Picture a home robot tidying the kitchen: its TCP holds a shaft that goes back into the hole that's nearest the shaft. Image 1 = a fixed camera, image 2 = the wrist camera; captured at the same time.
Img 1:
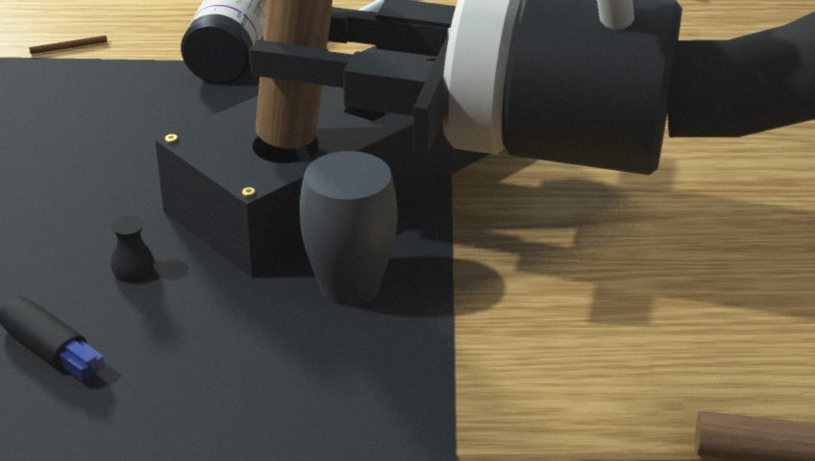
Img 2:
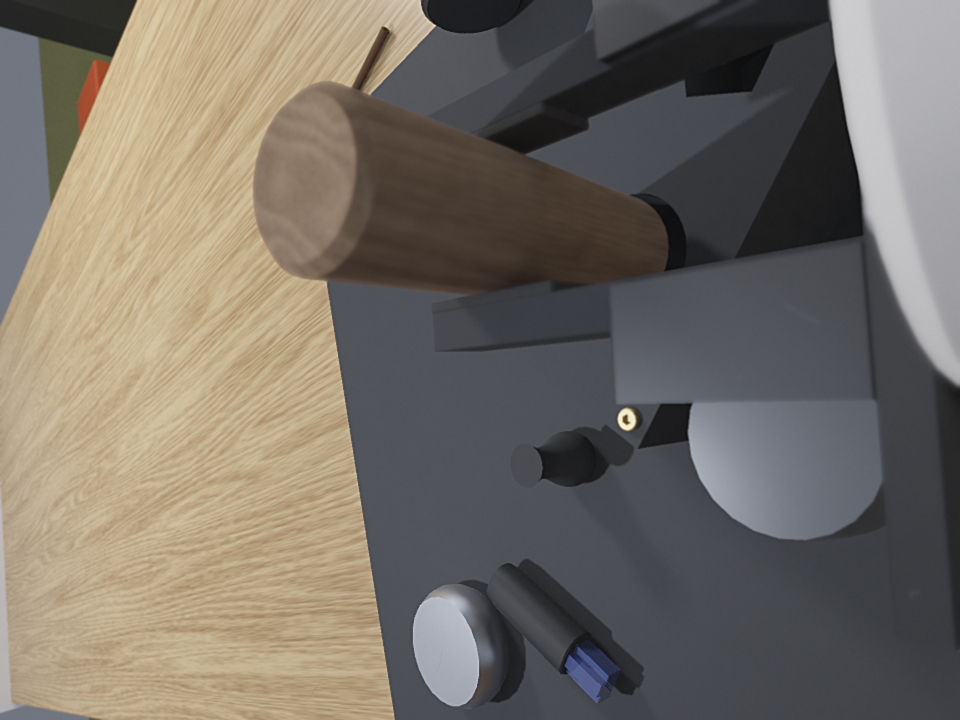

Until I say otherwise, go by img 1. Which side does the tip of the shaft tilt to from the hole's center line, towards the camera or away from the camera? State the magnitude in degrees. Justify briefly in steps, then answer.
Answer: Tip at (285, 133)
50 mm back along its center line: (295, 41)
If it were straight, that would be at (280, 38)
The difference has a component of 3.0 px towards the camera
At about 1.08 px/mm, that's 3.0 / 1.08 = 2.8 mm
Its back end leans asin(2.8 / 50) = 3° that way, so its tip points away from the camera
So: 3 deg away
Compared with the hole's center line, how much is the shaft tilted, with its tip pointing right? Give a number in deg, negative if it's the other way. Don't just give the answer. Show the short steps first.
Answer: Tip at (285, 133)
50 mm back along its center line: (295, 41)
If it were straight, that would be at (280, 38)
The difference has a component of 14.2 px right
At about 2.26 px/mm, that's 14.2 / 2.26 = 6.3 mm
Its back end leans asin(6.3 / 50) = 7° that way, so its tip points left
So: -7
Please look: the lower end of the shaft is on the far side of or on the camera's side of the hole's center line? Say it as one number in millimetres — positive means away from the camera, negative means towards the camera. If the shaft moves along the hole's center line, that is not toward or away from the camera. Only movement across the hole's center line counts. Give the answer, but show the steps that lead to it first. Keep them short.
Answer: Img 1: tip at (285, 133), hole at (285, 145)
Img 2: tip at (618, 254), hole at (632, 254)
Let g be the gap along the axis, d the offset away from img 1's camera, and s the offset to the right in img 1
s ≈ 0.2 mm
In img 1 it looks 5.2 mm out along the axis: 0.84 g + 0.54 d = 5.2
In img 2 it looks 0.5 mm across the axis (down is positive): -0.79 d - 0.61 s = 0.5
Solving: g = 6.7 mm, d = -0.8 mm
So: -0.8
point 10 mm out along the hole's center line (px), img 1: (284, 126)
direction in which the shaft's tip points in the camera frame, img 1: [-0.14, 0.77, 0.62]
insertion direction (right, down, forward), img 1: [-0.01, 0.81, 0.59]
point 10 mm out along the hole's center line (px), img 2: (608, 250)
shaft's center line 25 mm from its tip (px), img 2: (564, 241)
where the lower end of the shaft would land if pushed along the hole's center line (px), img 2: (633, 256)
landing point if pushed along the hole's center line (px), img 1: (286, 145)
